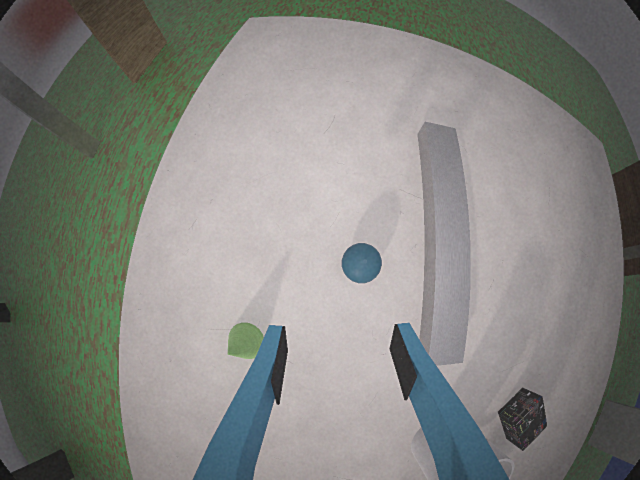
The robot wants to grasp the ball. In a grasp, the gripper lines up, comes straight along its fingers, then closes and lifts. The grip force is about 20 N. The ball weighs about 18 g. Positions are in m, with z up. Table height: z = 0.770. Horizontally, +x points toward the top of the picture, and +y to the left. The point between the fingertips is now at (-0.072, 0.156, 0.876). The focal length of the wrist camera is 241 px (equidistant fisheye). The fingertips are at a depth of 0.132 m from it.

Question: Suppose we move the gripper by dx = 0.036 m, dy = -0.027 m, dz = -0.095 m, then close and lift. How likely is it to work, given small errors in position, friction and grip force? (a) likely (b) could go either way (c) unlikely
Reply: b
